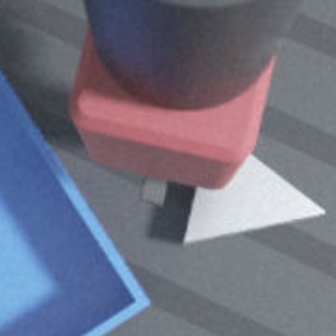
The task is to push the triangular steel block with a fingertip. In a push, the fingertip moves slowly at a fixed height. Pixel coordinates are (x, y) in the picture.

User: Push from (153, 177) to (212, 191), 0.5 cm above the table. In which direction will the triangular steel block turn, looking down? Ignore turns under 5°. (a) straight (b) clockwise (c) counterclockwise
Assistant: a
